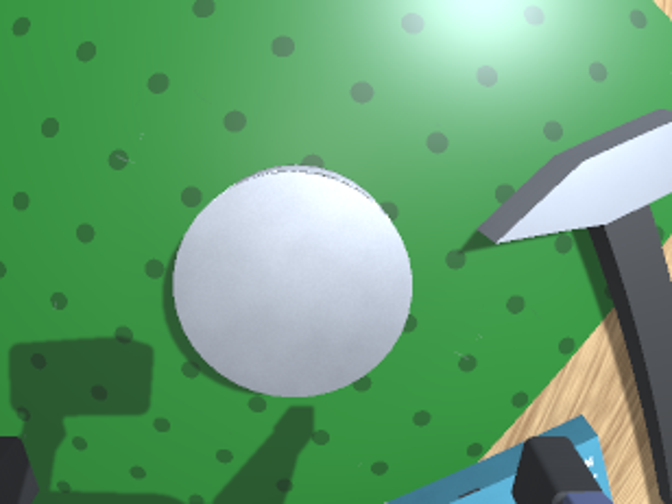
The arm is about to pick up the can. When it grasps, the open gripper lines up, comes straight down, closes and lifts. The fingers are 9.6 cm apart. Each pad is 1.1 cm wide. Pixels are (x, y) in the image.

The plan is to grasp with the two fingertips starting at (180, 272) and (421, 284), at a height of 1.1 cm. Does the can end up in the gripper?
Yes
